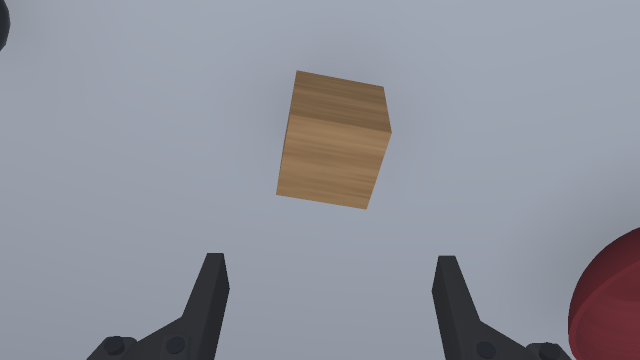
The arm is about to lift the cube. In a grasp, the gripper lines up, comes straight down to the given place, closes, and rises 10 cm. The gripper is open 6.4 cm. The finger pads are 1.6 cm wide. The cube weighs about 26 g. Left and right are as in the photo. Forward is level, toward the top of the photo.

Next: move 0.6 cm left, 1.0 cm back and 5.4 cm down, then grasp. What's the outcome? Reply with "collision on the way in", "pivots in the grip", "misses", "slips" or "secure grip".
slips
